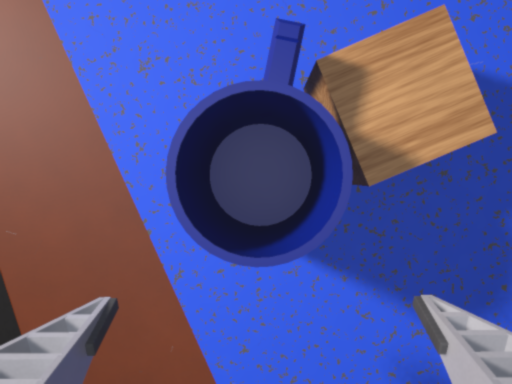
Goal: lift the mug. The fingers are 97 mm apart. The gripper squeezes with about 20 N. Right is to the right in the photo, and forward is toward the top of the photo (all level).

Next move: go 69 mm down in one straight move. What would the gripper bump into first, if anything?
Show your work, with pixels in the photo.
Path of the gripper's tip: (264, 301) to (264, 259)
Height above the table: 119 mm to 50 mm
Nothing is in the way.
Answer: Nothing
